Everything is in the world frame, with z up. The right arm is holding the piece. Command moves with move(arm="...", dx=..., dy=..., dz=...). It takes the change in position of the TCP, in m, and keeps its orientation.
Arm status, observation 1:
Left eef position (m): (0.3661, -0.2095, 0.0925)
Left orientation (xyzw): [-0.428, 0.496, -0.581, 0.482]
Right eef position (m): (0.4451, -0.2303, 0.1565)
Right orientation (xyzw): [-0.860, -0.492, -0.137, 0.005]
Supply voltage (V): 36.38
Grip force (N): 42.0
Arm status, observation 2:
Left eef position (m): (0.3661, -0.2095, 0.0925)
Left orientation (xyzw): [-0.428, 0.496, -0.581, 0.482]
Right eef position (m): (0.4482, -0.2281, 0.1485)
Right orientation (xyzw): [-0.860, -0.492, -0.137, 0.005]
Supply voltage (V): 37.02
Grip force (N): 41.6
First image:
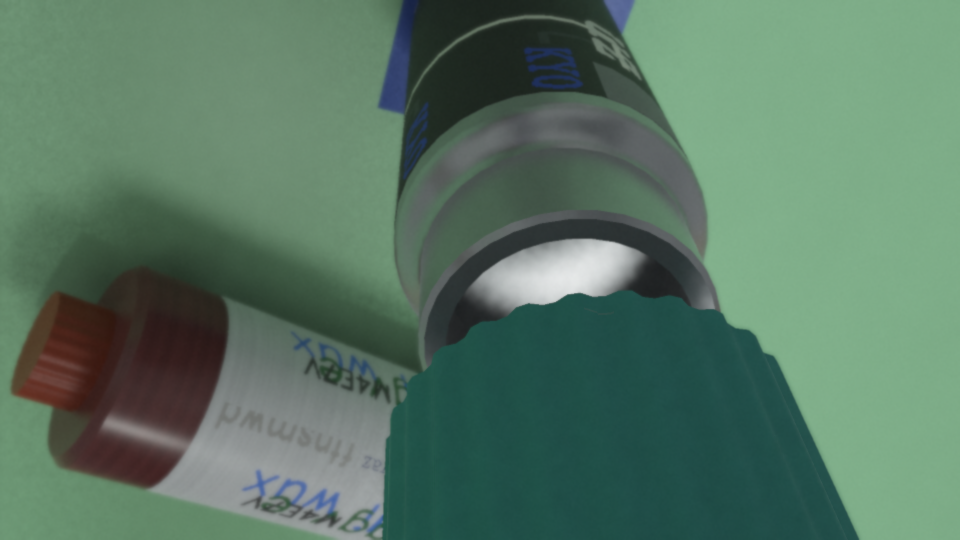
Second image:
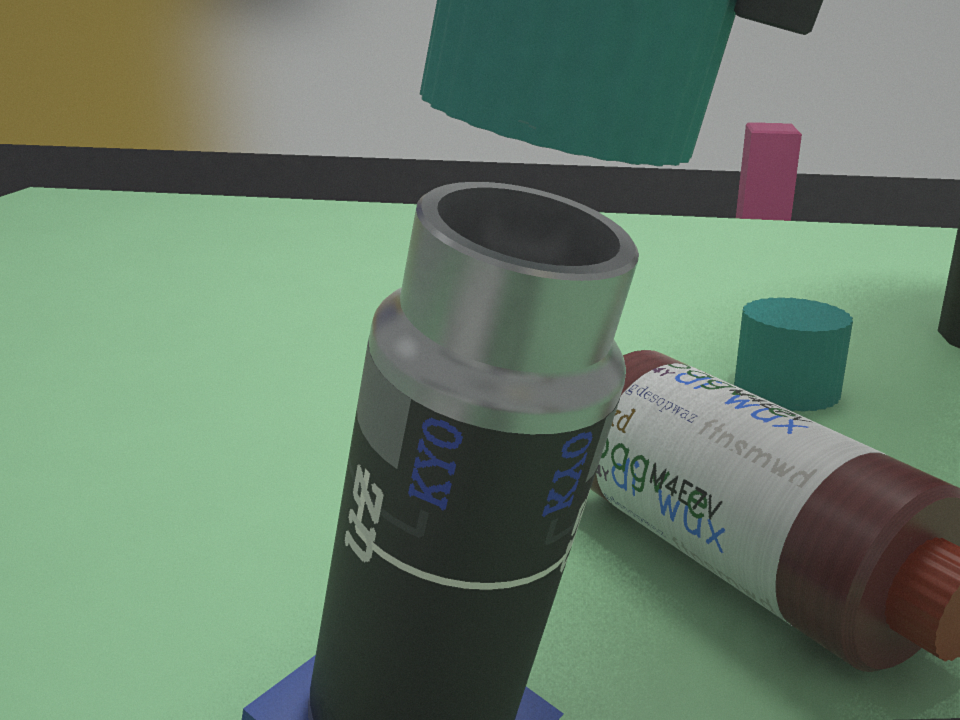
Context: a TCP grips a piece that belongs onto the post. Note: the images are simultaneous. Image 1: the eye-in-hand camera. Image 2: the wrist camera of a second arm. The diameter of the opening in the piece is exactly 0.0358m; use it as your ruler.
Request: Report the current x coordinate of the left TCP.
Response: 0.3661
